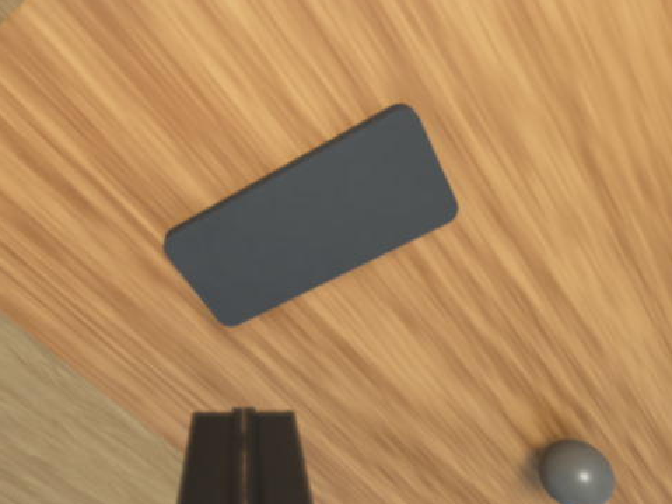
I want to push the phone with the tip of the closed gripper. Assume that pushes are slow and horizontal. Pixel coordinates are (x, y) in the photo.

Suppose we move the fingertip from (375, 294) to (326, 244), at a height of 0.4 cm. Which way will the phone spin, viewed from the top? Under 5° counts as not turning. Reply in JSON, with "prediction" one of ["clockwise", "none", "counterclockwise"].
{"prediction": "none"}
